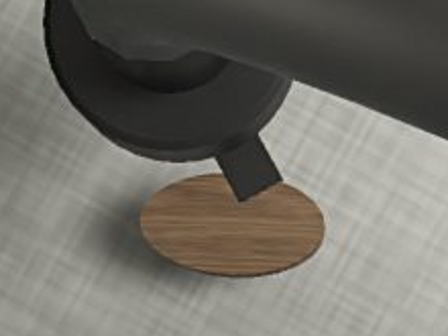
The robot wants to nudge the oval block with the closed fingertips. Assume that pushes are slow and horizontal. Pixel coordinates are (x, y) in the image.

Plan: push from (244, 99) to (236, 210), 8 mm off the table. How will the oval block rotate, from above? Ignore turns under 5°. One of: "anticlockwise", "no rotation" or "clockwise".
no rotation
